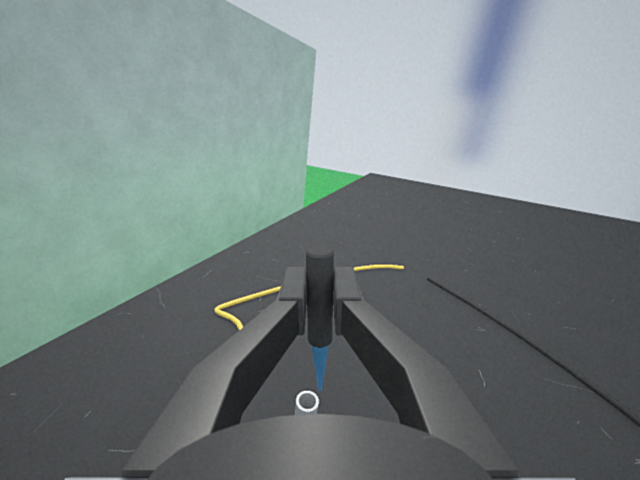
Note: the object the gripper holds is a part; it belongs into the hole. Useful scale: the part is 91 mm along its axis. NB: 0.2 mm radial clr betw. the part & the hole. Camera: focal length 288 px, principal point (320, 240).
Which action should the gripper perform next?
Tilt the part's back end 6.3 degrees right, pivoting on its lower end. Shift the part 6.5 mm left and 1.8 mm to the near side. Then slide it straight in.

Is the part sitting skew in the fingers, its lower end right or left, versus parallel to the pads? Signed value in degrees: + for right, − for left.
0.0

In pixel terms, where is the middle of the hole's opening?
(307, 400)

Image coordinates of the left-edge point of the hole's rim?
(298, 399)

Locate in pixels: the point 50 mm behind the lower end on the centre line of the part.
(320, 320)

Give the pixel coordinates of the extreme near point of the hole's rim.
(306, 409)

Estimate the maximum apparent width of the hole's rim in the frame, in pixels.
18 px

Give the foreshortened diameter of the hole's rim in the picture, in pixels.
16 px

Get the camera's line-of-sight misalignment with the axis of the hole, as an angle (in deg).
36.7 degrees

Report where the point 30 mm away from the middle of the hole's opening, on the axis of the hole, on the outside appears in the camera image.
(312, 364)

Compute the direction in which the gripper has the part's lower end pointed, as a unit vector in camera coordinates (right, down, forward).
[0.00, 0.93, 0.38]

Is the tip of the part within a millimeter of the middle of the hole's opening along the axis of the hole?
no

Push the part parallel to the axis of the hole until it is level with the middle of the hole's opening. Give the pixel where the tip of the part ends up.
(318, 399)

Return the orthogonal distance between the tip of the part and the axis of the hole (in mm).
6.8 mm
